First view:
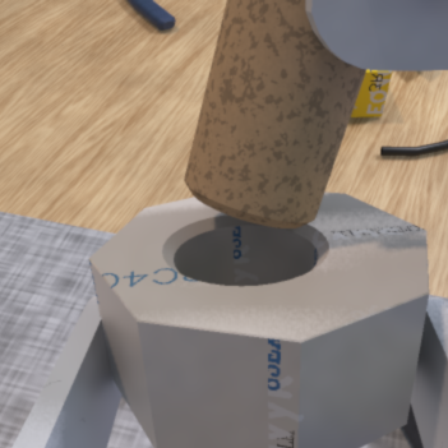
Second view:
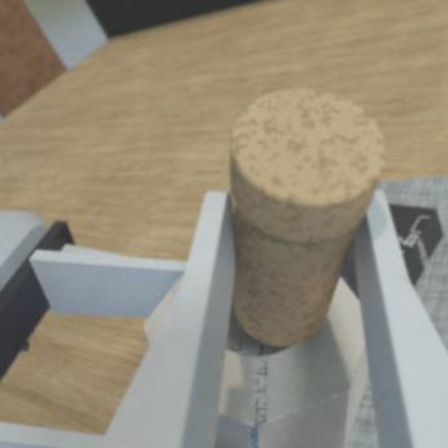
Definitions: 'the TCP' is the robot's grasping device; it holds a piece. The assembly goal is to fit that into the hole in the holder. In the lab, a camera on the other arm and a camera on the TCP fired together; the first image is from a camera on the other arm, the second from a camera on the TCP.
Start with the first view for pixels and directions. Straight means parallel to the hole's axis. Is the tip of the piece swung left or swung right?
It's swung left.
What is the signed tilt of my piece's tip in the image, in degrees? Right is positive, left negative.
-18°
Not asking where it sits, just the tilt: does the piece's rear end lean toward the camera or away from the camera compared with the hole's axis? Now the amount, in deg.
away, 8°
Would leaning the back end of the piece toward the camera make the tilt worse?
No
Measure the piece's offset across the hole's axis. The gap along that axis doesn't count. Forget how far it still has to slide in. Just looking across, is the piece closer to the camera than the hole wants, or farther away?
farther away
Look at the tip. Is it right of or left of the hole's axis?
right
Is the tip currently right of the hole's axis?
yes
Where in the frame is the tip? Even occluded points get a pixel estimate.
(247, 206)
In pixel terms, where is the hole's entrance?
(245, 245)
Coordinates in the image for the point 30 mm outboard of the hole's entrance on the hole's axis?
(240, 81)
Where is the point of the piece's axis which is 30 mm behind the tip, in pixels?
(293, 48)
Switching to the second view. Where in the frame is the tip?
(280, 303)
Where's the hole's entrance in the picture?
(257, 312)
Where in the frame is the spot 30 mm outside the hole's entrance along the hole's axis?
(252, 233)
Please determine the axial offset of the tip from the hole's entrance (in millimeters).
5.2 mm
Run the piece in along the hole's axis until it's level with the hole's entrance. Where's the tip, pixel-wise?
(280, 316)
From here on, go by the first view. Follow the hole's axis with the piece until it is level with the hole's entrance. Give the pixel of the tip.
(248, 230)
